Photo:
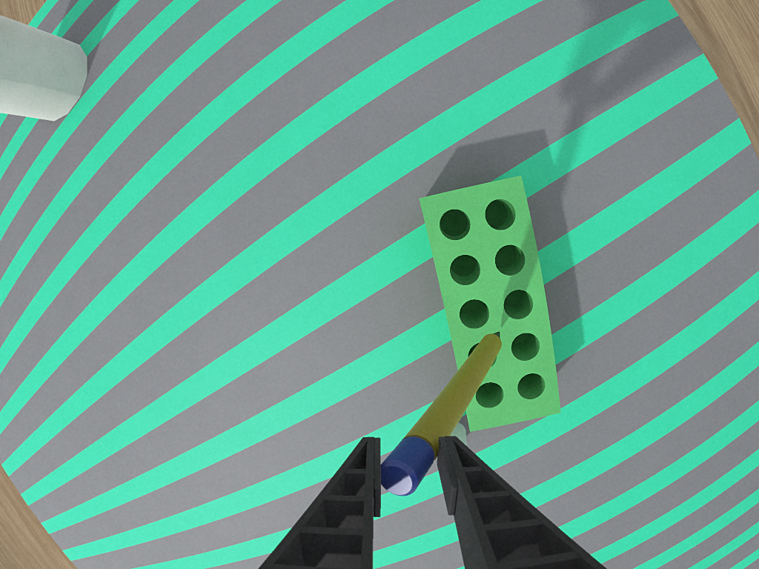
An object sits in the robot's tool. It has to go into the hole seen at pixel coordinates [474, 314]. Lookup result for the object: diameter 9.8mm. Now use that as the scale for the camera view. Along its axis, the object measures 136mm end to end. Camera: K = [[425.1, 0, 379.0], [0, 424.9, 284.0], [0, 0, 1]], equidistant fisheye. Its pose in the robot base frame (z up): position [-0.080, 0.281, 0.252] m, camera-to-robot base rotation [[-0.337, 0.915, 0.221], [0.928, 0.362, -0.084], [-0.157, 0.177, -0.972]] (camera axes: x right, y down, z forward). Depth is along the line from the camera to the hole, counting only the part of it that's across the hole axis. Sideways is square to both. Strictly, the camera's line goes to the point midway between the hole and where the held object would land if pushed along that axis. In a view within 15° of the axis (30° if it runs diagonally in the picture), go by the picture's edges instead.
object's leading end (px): (498, 332)
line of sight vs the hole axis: 15°
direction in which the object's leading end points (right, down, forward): [0.42, -0.14, 0.90]

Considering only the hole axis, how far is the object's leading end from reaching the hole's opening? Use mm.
Hard to tell when looking along the axis: about 0 to 19 mm. A look from the side would settle it.
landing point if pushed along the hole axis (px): (498, 330)

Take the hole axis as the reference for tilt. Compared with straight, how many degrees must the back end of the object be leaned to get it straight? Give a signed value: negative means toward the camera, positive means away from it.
+7°

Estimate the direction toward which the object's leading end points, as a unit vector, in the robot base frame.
[-0.07, 0.26, -0.96]

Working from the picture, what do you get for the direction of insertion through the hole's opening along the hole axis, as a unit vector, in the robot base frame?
[0.00, 0.00, -1.00]

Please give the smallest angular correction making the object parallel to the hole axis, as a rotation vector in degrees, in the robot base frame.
[-15, -4, 0]

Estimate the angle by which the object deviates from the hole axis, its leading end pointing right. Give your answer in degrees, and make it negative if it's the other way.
14

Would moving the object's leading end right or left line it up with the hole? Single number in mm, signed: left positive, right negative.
9.0

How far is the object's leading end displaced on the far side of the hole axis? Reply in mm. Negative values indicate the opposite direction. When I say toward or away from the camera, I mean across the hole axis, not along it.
12.3

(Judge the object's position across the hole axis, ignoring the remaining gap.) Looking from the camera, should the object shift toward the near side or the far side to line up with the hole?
Near side
